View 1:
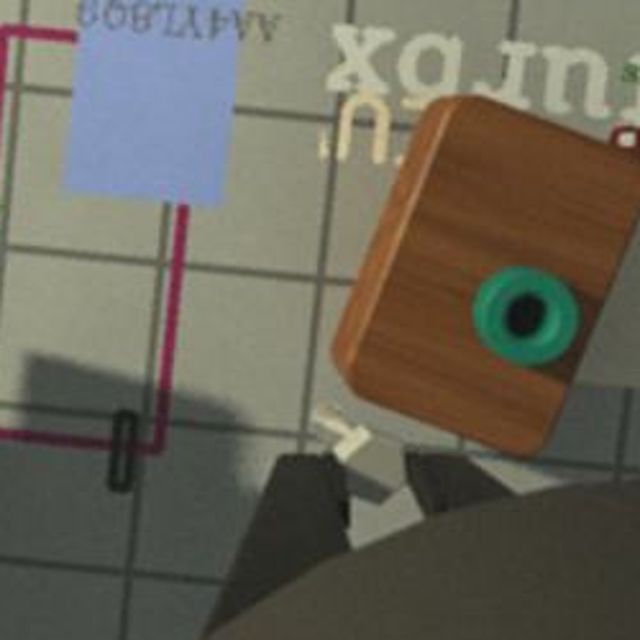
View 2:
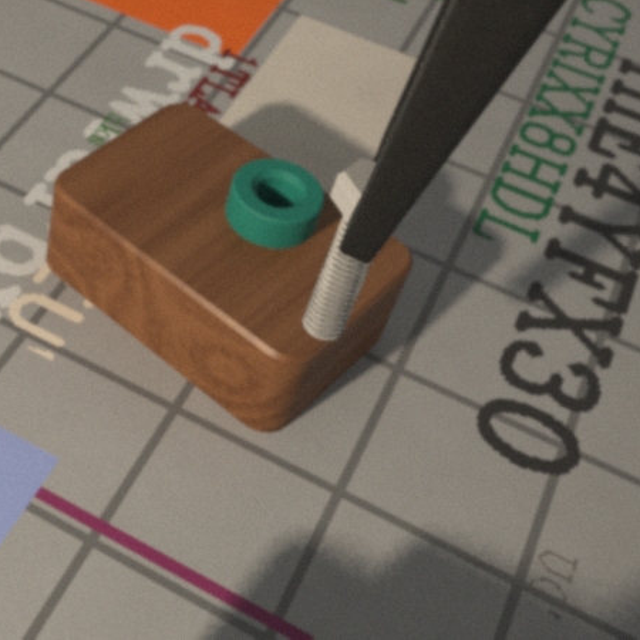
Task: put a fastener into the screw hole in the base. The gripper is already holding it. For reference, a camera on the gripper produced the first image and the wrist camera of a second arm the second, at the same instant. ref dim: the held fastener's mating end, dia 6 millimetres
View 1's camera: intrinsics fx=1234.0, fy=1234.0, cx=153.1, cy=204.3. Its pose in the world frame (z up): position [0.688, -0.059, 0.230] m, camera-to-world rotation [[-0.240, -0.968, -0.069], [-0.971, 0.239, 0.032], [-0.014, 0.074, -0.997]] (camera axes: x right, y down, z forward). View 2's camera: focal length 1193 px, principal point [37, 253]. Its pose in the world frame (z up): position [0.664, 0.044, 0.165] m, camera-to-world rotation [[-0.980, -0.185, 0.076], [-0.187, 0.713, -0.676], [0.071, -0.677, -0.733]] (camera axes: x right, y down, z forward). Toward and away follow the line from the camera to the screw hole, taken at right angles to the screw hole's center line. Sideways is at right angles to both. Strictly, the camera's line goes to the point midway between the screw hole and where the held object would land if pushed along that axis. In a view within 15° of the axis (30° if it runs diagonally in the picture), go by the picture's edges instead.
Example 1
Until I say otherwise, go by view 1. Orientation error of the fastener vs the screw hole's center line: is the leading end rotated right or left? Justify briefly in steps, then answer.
Leading end at [327, 420]
20 mm back along its center line: [362, 456]
If it were straight, that would be at [345, 455]
The difference has a component of 17.2 px right
At about 6.99 px/mm, that's 17.2 / 6.99 = 2.5 mm
Its tail end leans asin(2.5 / 20) = 7° that way, so its leading end points left
Answer: Left
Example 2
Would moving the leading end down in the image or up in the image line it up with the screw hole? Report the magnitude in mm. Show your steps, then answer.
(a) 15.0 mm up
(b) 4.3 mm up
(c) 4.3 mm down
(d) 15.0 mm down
Leading end at [327, 420], screw hole at [531, 319]
Gap along the axis ≈ 9.0 mm
Pushed straight in, it lands at [320, 407]
Its miss has a component of 89.0 px down in the image
Scale that way ≈ 5.95 px/mm
Offset = 89.0 / 5.95 = 15.0 mm
Answer: a
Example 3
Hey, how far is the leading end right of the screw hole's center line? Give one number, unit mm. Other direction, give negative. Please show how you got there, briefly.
Leading end at [327, 420], screw hole at [531, 319]
Gap along the axis ≈ 9.0 mm
Pushed straight in, it lands at [320, 407]
Its miss has a component of 209.1 px left
Scale that way ≈ 6.04 px/mm
Offset = 209.1 / 6.04 = 34.6 mm
Answer: -34.6
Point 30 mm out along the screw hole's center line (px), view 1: [593, 354]
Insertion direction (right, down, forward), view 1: [0.01, -0.07, 1.00]
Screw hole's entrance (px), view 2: [278, 188]
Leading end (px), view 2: [322, 326]
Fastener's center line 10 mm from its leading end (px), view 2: [342, 275]
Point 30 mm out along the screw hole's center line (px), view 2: [321, 47]
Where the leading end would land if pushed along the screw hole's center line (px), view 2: [307, 364]
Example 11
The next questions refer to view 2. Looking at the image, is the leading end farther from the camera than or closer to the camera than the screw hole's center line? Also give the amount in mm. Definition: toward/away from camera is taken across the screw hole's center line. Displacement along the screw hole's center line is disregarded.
Closer, 35.3 mm
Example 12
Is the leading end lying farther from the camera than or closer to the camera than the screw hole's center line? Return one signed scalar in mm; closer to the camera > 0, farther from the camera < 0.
35.3
